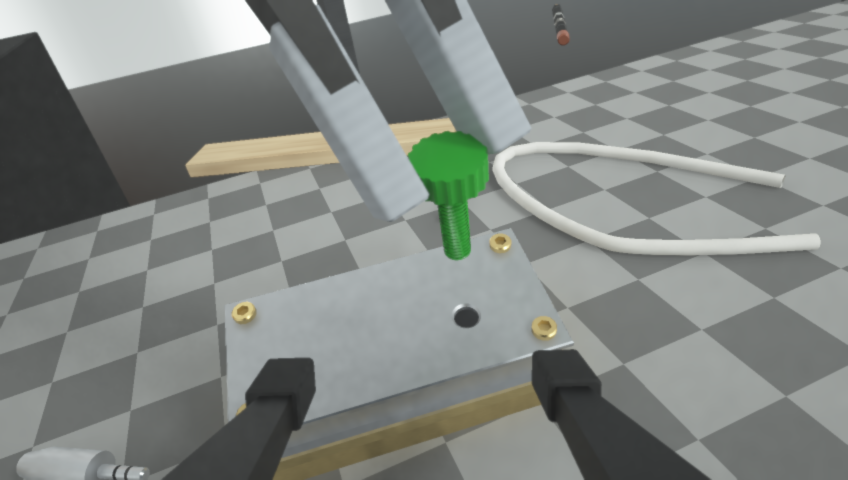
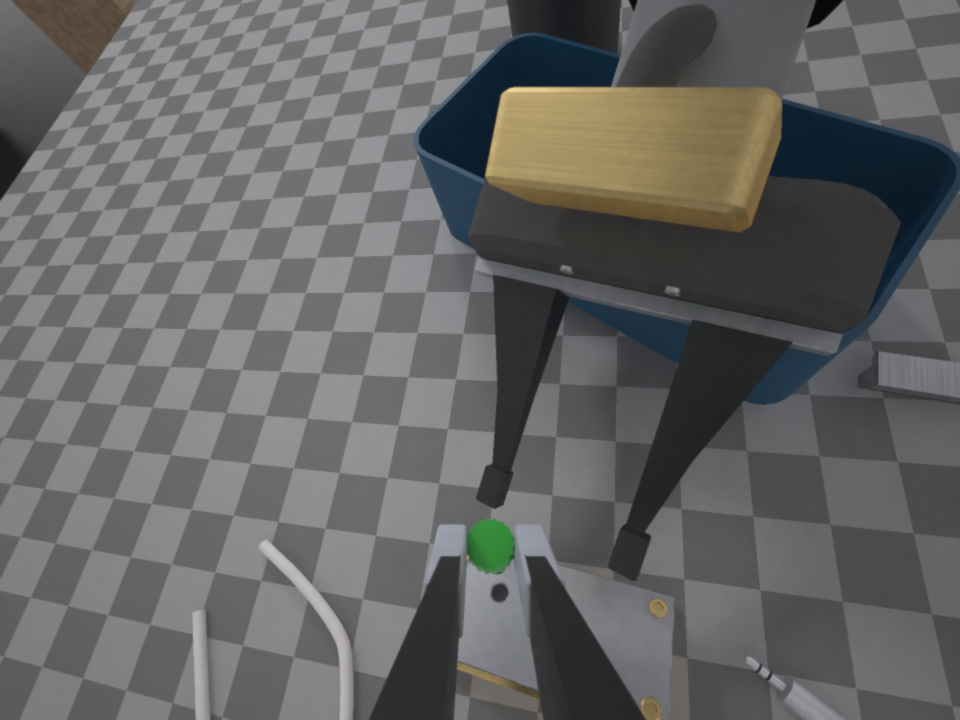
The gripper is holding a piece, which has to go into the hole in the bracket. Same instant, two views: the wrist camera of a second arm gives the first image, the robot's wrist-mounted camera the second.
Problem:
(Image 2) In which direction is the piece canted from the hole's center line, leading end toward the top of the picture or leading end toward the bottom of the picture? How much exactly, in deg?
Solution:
up, 2°
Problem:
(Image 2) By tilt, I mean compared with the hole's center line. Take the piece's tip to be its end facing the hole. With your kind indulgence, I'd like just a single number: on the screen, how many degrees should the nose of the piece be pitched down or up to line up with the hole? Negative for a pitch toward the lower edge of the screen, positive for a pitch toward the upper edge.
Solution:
-2°
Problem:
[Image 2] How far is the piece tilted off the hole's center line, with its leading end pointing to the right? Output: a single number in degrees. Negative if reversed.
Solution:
-1
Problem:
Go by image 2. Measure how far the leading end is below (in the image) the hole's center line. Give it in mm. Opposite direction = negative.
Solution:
-2.0
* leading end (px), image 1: [457, 250]
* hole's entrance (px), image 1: [466, 315]
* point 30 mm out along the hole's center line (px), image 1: [462, 237]
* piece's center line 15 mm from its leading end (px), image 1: [451, 199]
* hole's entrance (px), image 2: [499, 592]
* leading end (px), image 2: [497, 565]
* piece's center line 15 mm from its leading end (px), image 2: [493, 553]
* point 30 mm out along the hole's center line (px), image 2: [489, 571]
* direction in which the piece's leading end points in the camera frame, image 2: [0.12, 0.60, 0.79]
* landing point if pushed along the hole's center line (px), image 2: [506, 586]
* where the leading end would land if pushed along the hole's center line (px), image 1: [462, 326]
